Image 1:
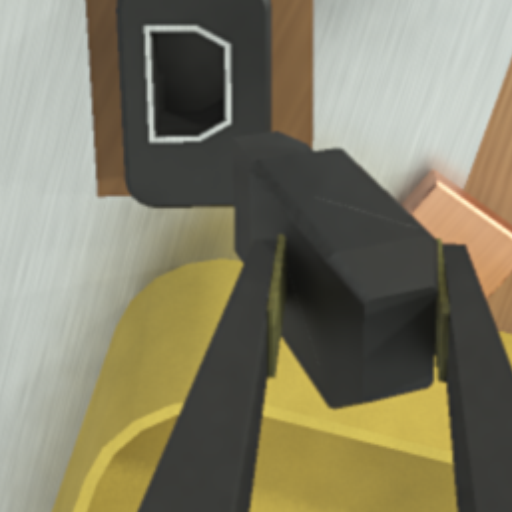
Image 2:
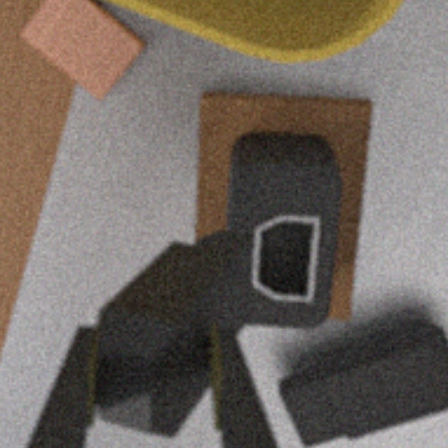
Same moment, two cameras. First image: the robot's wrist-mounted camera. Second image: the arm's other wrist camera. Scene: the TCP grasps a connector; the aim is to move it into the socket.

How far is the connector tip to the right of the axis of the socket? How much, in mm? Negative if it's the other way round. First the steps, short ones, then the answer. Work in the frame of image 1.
Tip at (270, 188), socket at (189, 84)
Gap along the axis ≈ 28.5 mm
Pushed straight in, it lands at (268, 124)
Its miss has a component of 81.6 px to the right
Scale that way ≈ 5.19 px/mm
Offset = 81.6 / 5.19 = 15.7 mm
Answer: 15.7
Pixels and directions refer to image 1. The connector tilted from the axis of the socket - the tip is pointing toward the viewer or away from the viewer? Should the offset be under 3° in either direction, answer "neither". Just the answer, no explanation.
neither
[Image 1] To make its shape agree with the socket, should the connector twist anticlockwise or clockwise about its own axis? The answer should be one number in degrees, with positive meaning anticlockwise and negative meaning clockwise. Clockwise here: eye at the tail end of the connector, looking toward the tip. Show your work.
Across its tip, its midline runs from (232, 194) to (306, 182)
Matched to the socket, that would run from (232, 194) to (306, 182)
So it's rolled about 0°
Answer: 0
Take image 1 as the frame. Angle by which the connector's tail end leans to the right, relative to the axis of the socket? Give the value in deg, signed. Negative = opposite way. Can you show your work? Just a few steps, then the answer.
Tip at (270, 188)
50 mm back along its center line: (391, 334)
If it were straight, that would be at (274, 354)
The difference has a component of 116.6 px to the right
At about 7.42 px/mm, that's 116.6 / 7.42 = 15.7 mm
Its tail end leans asin(15.7 / 50) = 18° that way, so its tip points to the left
Answer: 18
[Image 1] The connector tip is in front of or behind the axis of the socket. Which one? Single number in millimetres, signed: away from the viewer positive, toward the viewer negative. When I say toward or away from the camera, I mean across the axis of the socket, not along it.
7.5
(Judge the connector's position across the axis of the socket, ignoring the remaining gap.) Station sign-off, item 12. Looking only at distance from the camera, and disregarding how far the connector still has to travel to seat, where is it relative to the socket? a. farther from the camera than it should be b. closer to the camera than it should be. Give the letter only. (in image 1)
a
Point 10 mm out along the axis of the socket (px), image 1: (186, 103)
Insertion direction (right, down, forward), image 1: [-0.08, -0.33, 0.94]
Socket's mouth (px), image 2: (284, 258)
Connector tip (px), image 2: (225, 271)
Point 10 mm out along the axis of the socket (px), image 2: (286, 275)
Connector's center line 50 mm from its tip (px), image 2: (130, 382)
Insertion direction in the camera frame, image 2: [0.11, -0.34, 0.93]
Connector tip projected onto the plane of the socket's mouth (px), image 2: (228, 225)
